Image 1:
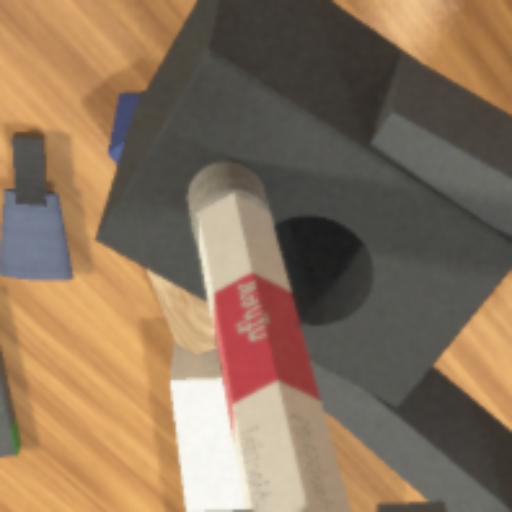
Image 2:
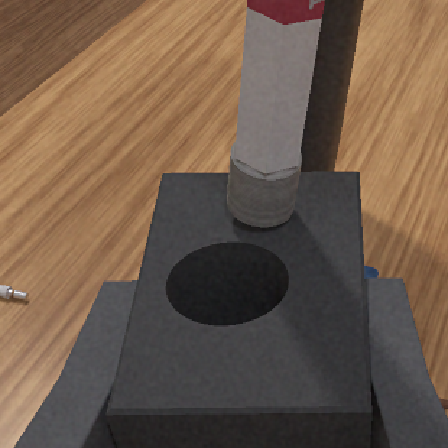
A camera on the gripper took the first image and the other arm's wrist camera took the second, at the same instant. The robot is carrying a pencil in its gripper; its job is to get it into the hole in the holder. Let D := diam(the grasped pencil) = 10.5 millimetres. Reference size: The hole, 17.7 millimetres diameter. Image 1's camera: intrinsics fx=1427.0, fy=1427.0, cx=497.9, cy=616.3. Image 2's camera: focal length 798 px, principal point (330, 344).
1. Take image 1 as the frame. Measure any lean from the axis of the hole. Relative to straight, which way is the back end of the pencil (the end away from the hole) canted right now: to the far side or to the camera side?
Camera side

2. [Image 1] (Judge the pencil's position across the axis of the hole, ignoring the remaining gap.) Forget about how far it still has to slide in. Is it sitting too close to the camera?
Yes

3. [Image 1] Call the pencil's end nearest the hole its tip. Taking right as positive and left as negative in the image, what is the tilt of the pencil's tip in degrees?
-9°

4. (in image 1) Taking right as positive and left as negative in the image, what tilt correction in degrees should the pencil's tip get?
9°

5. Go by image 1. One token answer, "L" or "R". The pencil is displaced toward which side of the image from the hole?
L
